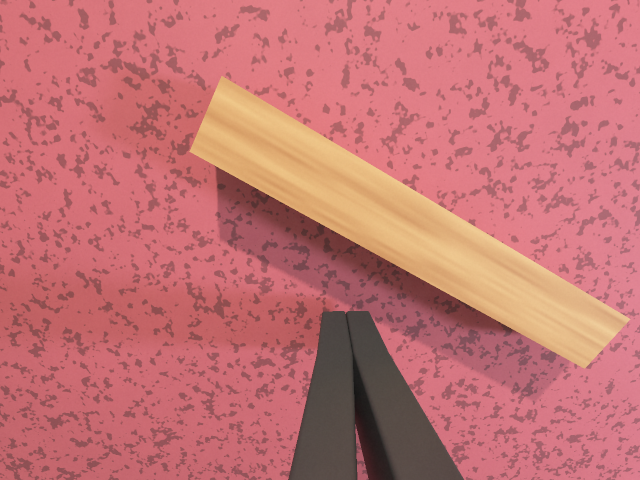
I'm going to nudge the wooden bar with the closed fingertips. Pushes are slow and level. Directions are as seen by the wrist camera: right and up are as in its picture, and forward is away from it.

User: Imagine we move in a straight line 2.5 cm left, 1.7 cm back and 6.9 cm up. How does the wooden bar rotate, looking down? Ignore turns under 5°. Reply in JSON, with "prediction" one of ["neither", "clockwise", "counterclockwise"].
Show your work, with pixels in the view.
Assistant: The push goes from [345, 336] to [277, 151].
In the view, it goes mostly up.
The center of mass is at [416, 234].
The push's line passes left of the center of mass.
Pushing up, left of the center of mass, turns it clockwise.
Answer: {"prediction": "clockwise"}

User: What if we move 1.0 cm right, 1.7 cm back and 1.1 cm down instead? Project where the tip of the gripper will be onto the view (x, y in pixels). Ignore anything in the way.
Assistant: [380, 385]

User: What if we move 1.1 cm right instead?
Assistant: [371, 336]
